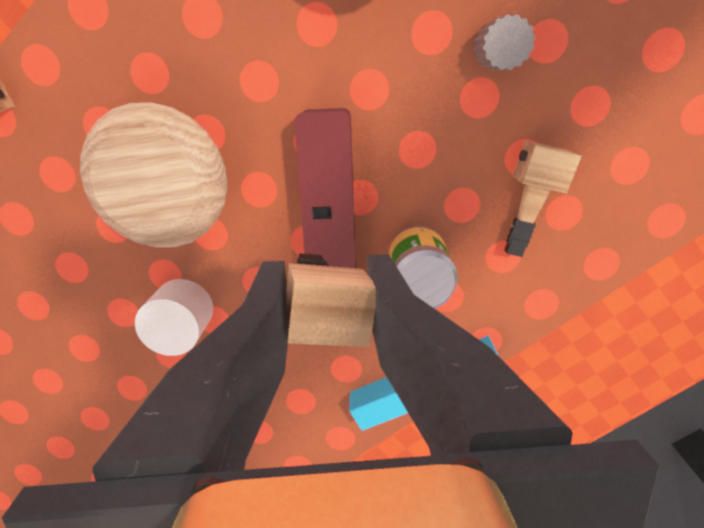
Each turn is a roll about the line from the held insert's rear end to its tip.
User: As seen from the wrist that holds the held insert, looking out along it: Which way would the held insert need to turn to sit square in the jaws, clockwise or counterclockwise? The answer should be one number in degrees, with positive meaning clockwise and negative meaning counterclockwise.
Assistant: -10

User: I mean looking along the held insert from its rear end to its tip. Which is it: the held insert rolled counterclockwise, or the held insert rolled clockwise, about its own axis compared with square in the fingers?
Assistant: Clockwise
